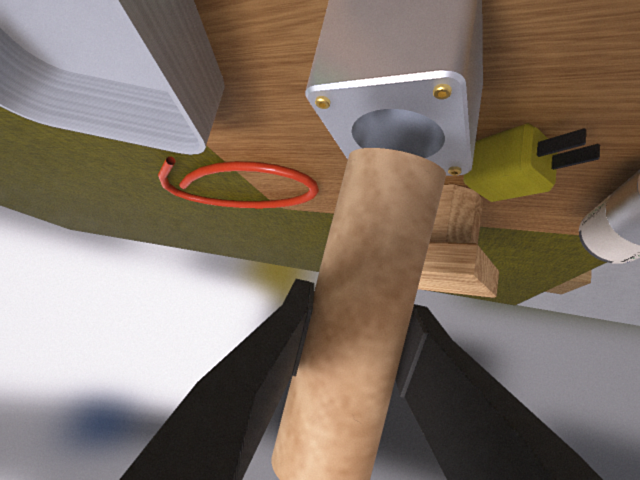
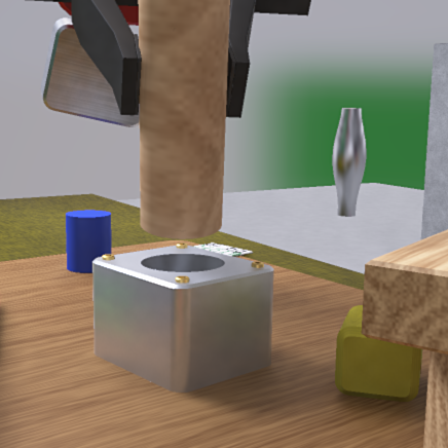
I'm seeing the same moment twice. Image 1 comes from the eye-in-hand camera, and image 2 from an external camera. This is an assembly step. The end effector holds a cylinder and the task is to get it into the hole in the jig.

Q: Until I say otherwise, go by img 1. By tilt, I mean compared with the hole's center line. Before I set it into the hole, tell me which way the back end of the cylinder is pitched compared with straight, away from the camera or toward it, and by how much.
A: Away from the camera by 11°
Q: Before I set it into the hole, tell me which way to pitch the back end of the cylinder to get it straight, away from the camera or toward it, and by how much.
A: Toward the camera by 11°
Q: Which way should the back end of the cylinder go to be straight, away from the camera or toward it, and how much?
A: Toward the camera, 11 degrees.
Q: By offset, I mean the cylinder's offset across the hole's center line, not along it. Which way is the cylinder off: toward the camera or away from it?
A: Toward the camera, 5.5 mm.
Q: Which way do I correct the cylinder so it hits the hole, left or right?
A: left
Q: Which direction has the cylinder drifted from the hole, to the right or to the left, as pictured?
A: It has drifted to the right.
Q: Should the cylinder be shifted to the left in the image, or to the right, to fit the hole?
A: It should be shifted to the left.
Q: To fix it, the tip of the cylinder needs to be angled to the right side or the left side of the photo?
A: It needs to be angled to the left side.
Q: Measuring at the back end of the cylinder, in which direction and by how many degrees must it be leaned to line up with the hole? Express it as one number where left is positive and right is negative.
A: -4°
